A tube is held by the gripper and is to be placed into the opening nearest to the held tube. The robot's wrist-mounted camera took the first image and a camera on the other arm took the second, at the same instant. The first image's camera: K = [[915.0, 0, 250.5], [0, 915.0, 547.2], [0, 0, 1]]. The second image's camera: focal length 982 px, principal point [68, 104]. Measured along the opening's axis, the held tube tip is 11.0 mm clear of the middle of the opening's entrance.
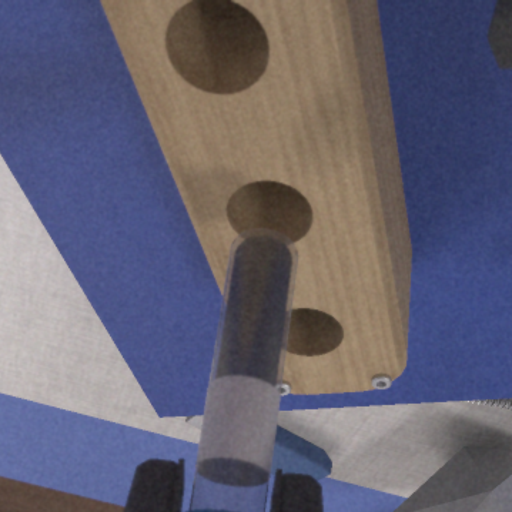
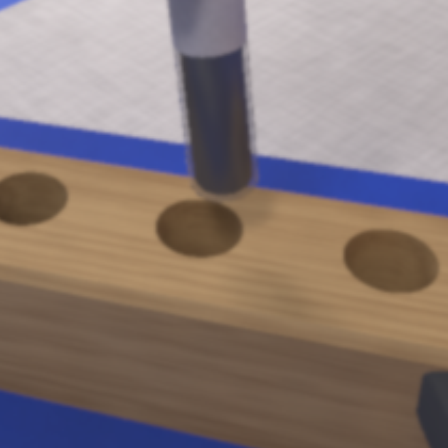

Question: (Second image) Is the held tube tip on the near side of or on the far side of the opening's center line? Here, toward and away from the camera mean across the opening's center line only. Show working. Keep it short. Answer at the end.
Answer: The second image: leading end at [224, 183], opening at [199, 227]
The first image: leading end at [265, 247], opening at [269, 215]
Let g be the gap along the axis, d the offset away from the second image's camera, and s the offset to the right in the second image
s ≈ 3.7 mm
In the second image it looks 6.8 mm out along the axis: 0.74 g + 0.67 d - 0.01 s = 6.8
In the first image it looks 0.0 mm across the axis (right is positive): -0.87 d - 0.49 s = 0.0
Solving: g = 11.1 mm, d = -2.1 mm
=> Near side
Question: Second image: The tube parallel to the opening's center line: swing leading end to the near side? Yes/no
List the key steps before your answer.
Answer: If it were straight, the tube would be seen about 51° from end-on
It's seen about 55° from end-on
Its back end leans 55 - 51 = 4° to the far side, so its leading end points to the near side
=> No
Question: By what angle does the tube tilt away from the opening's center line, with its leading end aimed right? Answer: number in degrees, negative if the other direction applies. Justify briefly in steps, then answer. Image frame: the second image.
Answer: Leading end at [224, 183]
20 mm back along its center line: [212, 69]
If it were straight, that would be at [229, 74]
The difference has a component of 16.7 px left
At about 7.11 px/mm, that's 16.7 / 7.11 = 2.3 mm
Its back end leans asin(2.3 / 20) = 7° that way, so its leading end points right
=> 7
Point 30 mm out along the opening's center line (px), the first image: [248, 365]
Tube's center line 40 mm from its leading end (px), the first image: [230, 490]
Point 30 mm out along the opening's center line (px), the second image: [203, 71]
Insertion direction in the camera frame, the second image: [0.05, 0.82, 0.57]
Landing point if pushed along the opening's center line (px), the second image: [222, 237]
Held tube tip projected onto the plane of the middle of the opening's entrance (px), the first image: [272, 195]
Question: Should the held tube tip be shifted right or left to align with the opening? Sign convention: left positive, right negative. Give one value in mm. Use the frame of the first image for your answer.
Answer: 0.0
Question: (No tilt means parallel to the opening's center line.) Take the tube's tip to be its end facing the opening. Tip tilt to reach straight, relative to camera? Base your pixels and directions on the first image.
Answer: 8° away from the camera.
